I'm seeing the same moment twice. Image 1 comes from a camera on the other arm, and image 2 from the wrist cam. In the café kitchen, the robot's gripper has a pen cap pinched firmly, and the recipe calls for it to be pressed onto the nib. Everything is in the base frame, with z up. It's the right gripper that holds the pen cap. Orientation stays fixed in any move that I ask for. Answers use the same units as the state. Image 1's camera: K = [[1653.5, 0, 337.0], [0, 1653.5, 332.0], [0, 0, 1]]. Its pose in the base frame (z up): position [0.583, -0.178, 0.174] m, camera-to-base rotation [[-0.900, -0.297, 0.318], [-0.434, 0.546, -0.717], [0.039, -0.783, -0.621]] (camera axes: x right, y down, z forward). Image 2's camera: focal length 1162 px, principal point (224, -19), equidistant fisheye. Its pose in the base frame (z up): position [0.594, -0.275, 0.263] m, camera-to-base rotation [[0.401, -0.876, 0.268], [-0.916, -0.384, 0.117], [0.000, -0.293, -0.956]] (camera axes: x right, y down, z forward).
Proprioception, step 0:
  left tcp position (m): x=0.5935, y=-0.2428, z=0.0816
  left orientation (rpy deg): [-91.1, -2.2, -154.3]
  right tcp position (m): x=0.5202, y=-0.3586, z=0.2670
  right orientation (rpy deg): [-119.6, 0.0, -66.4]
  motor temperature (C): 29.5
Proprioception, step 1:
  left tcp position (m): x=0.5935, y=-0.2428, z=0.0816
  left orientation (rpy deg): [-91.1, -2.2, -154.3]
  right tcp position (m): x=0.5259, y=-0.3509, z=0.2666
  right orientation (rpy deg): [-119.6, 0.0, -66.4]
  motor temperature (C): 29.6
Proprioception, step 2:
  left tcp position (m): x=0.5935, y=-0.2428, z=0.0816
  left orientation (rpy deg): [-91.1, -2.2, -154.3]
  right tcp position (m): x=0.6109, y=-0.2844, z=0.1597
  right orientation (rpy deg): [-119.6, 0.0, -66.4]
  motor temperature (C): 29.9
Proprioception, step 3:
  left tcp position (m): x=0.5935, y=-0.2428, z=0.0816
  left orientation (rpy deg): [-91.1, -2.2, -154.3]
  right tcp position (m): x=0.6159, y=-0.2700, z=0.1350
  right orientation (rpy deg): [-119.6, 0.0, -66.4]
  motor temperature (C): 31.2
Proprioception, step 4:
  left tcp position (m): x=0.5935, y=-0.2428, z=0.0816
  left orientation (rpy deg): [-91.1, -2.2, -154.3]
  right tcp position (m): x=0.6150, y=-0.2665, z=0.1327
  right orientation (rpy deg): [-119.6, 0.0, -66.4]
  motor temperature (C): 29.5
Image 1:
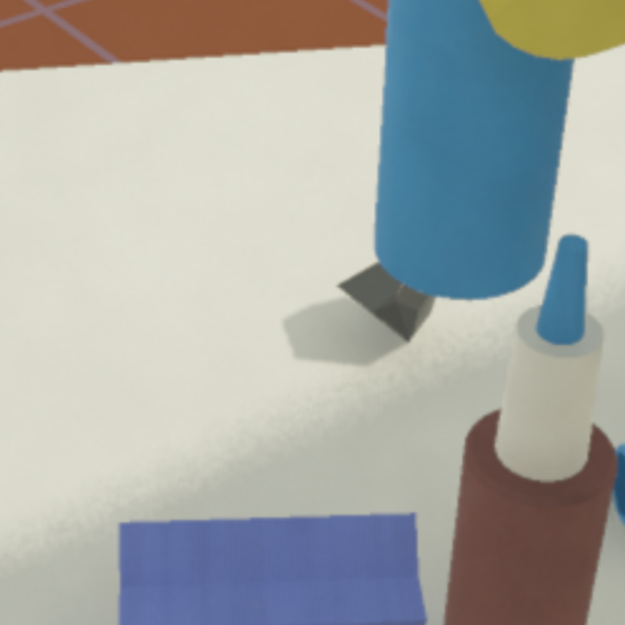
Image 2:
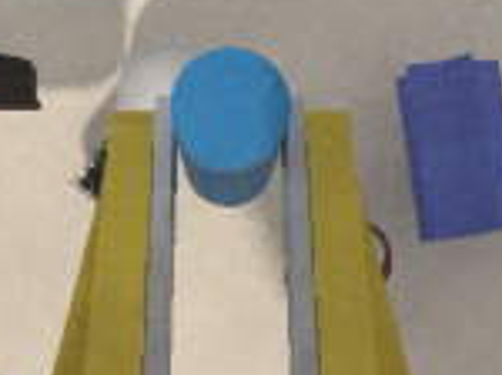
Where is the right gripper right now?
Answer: x=0.6150, y=-0.2665, z=0.1327

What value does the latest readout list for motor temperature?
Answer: 29.5 C

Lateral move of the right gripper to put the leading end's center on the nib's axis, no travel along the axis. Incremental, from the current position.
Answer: x=-0.0022, y=-0.0227, z=0.0000
